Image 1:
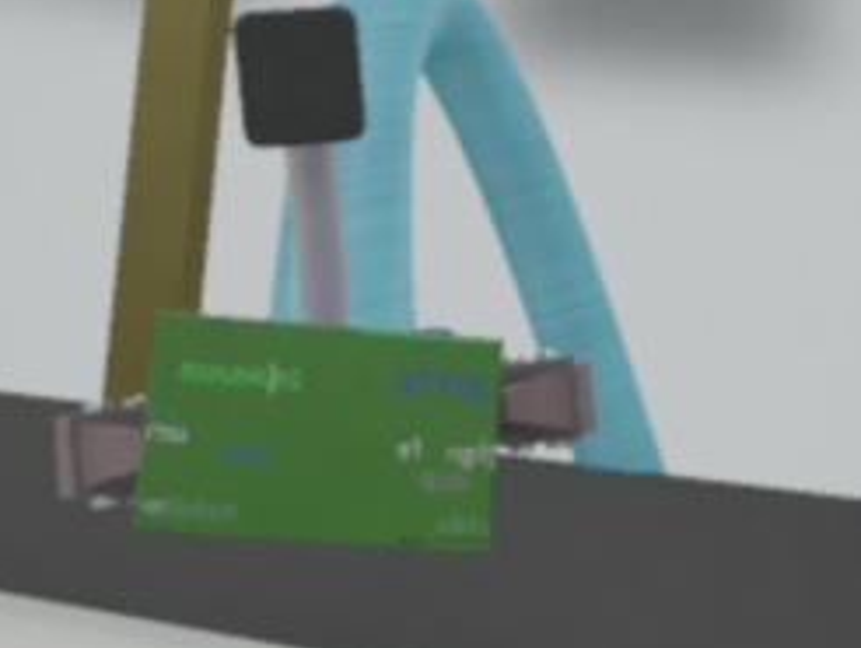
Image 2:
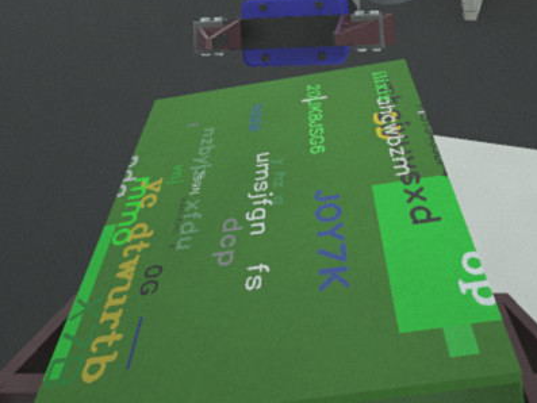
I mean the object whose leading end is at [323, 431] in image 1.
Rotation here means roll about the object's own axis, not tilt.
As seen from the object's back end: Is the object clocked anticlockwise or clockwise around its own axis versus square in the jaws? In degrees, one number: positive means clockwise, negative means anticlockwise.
-11
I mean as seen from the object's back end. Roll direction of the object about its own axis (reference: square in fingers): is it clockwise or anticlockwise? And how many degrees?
11° anticlockwise
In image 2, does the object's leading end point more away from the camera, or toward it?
away
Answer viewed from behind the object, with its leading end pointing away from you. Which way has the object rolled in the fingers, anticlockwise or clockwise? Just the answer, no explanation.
anticlockwise
